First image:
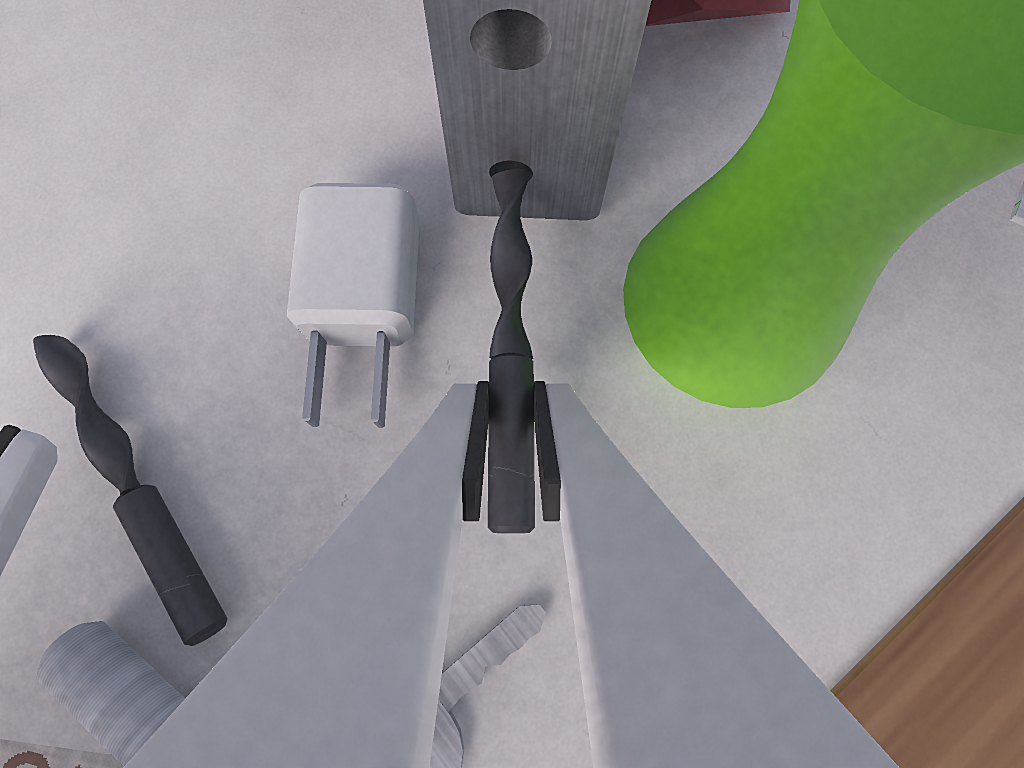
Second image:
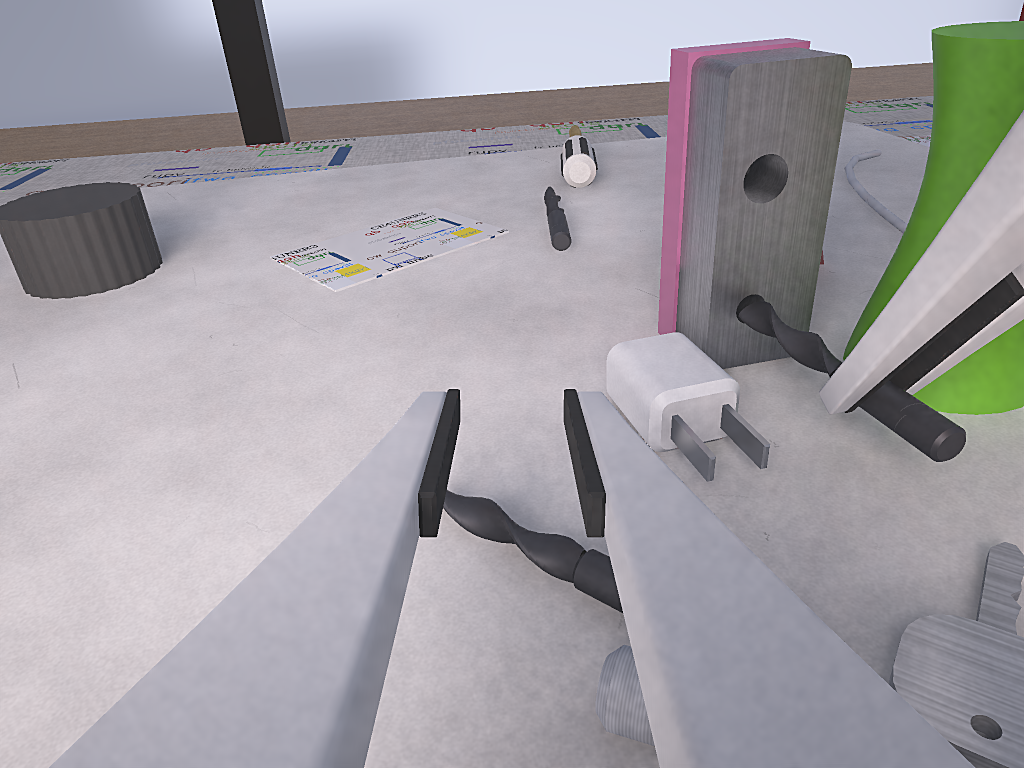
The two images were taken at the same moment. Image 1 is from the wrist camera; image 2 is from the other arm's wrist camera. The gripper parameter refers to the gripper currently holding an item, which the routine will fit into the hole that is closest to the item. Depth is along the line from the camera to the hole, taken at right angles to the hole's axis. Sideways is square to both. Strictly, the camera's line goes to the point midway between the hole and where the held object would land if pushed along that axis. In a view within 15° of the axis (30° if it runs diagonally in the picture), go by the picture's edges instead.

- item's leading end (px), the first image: [511, 174]
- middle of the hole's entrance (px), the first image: [511, 173]
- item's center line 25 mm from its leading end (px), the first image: [511, 293]
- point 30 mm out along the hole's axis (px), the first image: [502, 317]
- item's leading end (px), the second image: [751, 309]
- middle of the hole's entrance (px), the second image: [750, 309]
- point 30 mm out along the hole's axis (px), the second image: [816, 359]
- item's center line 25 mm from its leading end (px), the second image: [810, 349]
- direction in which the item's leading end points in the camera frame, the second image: [-0.28, -0.47, 0.84]
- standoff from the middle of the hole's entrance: 0.3 mm
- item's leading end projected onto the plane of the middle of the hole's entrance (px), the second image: [751, 309]
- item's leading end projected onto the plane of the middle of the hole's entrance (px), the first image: [511, 173]

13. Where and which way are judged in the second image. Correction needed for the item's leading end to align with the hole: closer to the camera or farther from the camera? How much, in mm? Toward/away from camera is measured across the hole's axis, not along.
0.1 mm closer

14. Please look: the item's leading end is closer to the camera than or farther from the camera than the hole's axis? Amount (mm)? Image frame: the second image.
0.1 mm farther

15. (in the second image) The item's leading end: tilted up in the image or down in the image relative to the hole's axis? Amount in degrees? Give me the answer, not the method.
2 deg down

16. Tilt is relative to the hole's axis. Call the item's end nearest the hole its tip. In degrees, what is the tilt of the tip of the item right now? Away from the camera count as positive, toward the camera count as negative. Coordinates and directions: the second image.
-2°

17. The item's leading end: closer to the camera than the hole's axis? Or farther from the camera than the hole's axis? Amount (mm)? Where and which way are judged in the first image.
0.0 mm
